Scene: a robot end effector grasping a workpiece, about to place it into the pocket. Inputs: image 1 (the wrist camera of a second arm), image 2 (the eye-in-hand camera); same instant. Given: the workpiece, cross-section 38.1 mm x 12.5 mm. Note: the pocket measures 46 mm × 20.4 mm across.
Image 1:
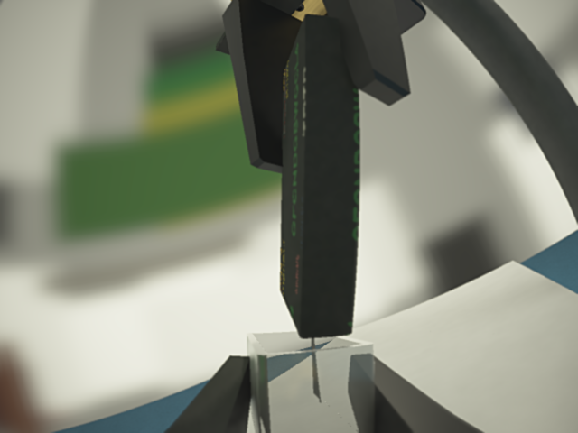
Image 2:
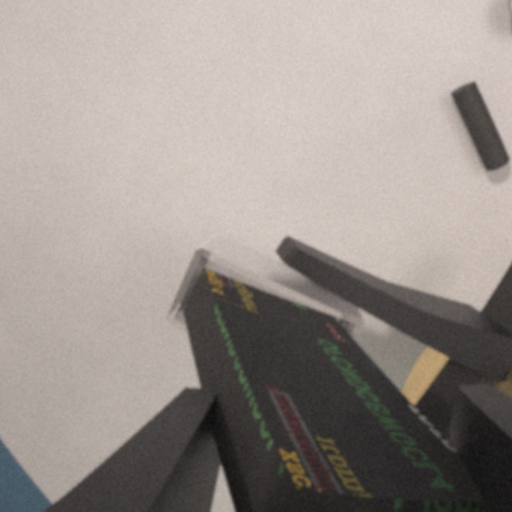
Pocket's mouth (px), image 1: (294, 338)
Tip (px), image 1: (309, 311)
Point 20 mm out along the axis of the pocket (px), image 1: (291, 267)
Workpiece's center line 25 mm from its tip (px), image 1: (312, 224)
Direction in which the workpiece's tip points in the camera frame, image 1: [-0.02, 1.00, 0.03]
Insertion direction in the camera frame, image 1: [0.04, 0.95, -0.30]
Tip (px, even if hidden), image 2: (260, 312)
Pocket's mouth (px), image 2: (263, 323)
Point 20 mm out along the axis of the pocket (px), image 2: (256, 350)
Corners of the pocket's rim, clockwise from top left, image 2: (201, 255), (356, 324), (324, 385), (173, 319)
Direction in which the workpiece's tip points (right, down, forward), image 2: [-0.31, -0.11, 0.94]
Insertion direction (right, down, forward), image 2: [0.00, 0.03, 1.00]
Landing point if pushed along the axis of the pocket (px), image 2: (262, 304)
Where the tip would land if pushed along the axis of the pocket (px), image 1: (310, 336)
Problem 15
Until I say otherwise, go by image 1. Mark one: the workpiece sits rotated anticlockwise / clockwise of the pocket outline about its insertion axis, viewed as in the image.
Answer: clockwise
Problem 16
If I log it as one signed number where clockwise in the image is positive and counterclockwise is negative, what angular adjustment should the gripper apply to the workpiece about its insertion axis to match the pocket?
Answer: -2°
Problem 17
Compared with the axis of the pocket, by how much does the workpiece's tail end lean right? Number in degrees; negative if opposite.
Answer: +5
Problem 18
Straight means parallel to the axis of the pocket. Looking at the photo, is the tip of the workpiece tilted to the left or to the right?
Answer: To the left.
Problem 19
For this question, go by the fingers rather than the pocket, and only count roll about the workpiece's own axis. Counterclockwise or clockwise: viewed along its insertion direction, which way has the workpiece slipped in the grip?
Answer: It has slipped clockwise in the grip.
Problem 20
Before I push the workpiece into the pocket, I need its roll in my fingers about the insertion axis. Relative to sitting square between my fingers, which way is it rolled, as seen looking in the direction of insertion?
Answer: Clockwise
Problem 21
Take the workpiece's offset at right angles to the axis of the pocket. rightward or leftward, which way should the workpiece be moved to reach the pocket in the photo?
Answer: leftward
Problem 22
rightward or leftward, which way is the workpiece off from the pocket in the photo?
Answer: rightward
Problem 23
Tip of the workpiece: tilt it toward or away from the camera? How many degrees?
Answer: Toward, 19°
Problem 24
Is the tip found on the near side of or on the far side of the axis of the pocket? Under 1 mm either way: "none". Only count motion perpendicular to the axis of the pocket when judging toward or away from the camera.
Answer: Far side
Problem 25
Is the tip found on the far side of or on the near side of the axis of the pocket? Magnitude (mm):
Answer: Far side, 3.6 mm
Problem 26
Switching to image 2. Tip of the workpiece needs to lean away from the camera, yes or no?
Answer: Yes
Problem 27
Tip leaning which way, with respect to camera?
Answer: Toward the camera.
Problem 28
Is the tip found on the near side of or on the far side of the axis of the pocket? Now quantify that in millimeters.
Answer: Near side, 5.3 mm
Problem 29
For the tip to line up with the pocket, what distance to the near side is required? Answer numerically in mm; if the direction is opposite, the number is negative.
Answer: -5.3
